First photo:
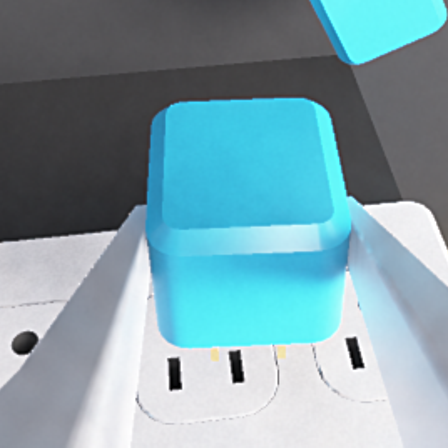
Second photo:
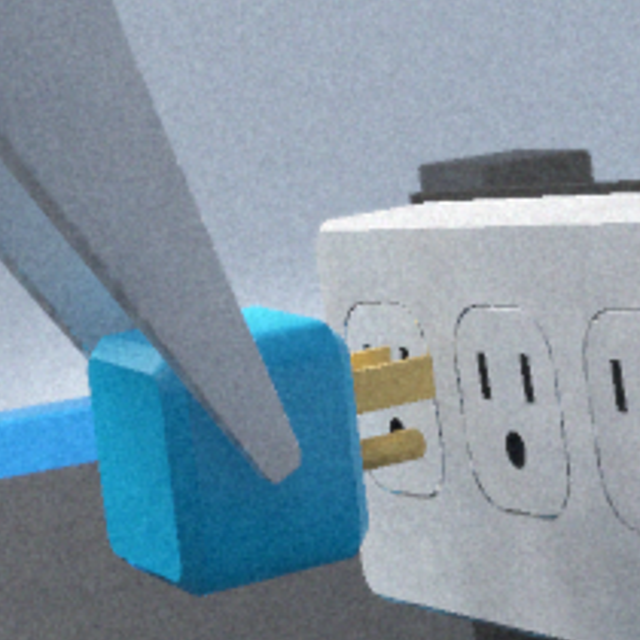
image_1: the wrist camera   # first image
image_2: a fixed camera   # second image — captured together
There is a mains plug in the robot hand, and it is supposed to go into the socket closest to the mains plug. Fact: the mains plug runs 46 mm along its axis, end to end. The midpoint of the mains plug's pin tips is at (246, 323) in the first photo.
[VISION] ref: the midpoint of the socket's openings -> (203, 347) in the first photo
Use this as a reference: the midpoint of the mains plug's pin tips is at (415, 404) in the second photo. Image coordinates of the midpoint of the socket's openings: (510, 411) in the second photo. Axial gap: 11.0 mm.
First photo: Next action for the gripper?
Twist the mains plug 5 degrees counterclockwise, as seen from its tail end. Move the mains plug 8.9 mm left and 2.1 mm away from the camera. Then push it straight in.

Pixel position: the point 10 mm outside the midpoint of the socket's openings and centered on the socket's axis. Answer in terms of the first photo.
(201, 319)

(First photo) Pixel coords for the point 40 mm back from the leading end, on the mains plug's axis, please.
(244, 183)

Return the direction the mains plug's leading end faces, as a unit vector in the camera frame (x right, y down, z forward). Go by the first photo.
[0.02, 0.80, 0.60]

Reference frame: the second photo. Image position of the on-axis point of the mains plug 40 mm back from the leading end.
(172, 458)

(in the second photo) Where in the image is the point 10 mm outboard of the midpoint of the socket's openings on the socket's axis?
(452, 424)

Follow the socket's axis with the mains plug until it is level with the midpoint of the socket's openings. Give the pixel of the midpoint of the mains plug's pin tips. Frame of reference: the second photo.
(478, 390)

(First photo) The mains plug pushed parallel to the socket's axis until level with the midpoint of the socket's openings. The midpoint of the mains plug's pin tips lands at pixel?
(246, 355)

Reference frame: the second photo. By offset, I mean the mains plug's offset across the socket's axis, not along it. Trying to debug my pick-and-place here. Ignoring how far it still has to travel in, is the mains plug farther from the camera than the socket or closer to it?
Farther

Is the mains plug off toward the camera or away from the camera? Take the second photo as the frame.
away from the camera
